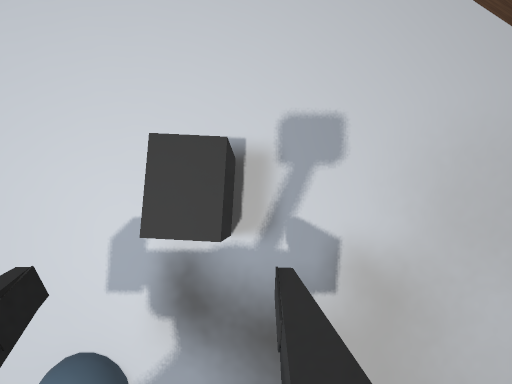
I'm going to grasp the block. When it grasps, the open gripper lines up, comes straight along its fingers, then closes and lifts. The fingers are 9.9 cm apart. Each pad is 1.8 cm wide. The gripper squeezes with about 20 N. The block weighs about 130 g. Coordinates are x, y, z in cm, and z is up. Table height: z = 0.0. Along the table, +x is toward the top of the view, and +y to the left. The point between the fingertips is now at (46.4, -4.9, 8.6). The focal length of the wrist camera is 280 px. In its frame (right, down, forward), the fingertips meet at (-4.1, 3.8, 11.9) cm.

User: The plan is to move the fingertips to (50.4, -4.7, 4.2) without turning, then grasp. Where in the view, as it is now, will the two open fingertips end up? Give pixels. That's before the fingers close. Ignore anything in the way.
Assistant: (101, 195) and (268, 195)

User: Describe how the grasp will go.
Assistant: It's held firmly, and lifts cleanly.
